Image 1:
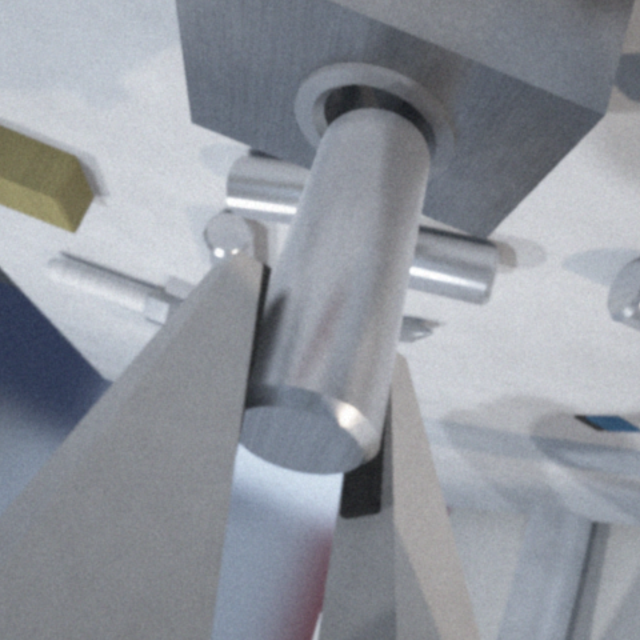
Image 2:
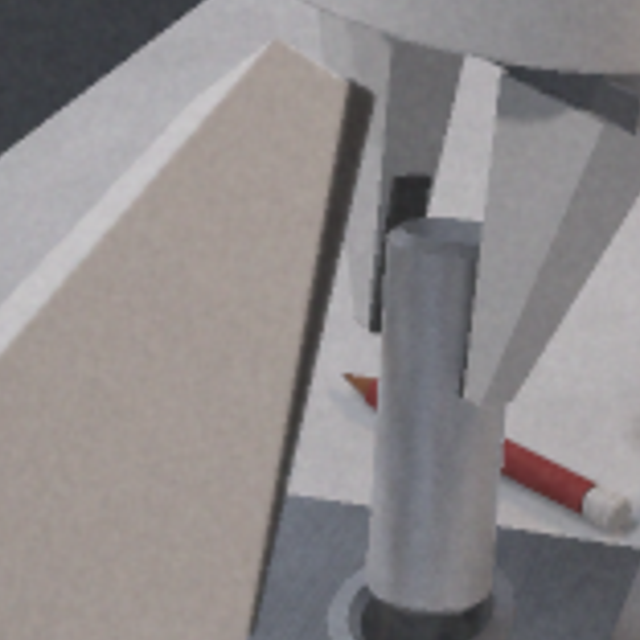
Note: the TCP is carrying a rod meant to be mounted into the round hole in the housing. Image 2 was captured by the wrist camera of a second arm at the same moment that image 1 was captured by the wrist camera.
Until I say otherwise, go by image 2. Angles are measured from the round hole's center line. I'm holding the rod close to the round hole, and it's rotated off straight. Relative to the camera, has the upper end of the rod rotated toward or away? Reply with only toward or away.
away
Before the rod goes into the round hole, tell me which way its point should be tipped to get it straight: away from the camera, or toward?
Away
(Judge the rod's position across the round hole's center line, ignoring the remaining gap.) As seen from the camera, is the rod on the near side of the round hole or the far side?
near
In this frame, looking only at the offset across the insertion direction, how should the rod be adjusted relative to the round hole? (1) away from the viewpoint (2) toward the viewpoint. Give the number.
1
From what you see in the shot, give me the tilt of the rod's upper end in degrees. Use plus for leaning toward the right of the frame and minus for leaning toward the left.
12°
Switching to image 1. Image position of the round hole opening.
(372, 133)
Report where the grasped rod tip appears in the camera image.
(375, 154)
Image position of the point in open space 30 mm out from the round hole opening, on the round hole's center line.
(325, 257)
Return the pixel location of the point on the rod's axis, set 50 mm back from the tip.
(324, 341)
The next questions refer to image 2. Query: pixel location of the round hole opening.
(420, 609)
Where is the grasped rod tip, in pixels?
(428, 593)
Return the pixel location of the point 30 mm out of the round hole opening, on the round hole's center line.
(399, 484)
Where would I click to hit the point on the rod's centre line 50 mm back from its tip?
(447, 332)
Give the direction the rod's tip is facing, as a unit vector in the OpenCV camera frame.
[-0.10, 0.95, 0.29]
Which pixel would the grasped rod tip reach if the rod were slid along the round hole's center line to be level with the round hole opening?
(431, 610)
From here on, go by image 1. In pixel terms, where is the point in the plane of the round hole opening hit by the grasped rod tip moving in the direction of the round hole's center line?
(382, 136)
